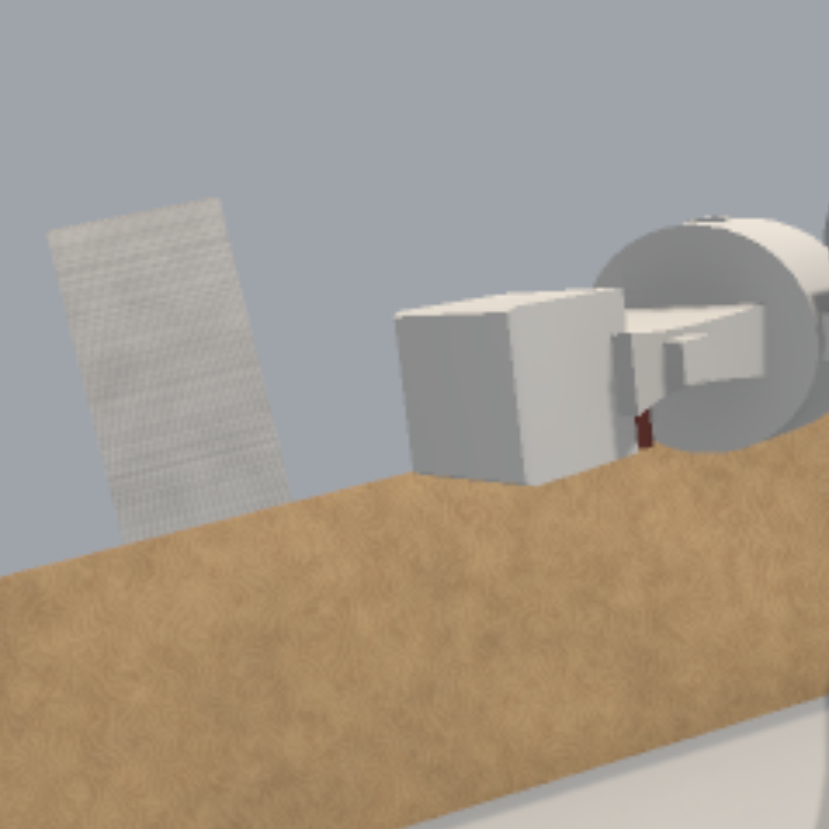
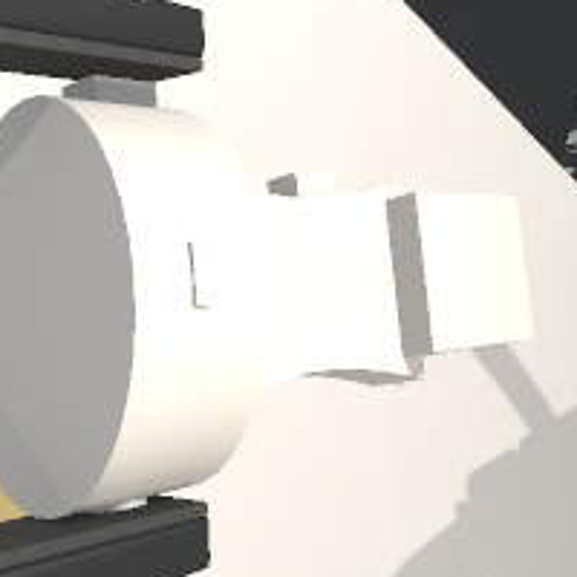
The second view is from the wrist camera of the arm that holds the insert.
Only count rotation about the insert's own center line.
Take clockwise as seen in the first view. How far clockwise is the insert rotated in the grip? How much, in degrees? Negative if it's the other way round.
+7
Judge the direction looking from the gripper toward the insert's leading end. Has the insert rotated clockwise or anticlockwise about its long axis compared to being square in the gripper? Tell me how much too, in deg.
anticlockwise, 7°
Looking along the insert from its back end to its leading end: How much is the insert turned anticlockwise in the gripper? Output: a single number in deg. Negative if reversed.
+7
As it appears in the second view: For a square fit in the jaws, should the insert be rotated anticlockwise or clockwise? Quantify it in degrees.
clockwise, 7°
